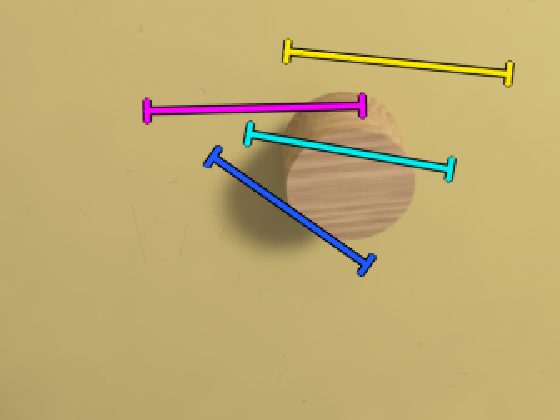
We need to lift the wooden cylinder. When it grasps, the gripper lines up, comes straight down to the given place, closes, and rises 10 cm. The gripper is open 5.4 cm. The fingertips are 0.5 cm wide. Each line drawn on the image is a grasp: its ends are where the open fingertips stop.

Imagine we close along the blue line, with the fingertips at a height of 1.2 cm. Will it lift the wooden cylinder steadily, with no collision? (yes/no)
no
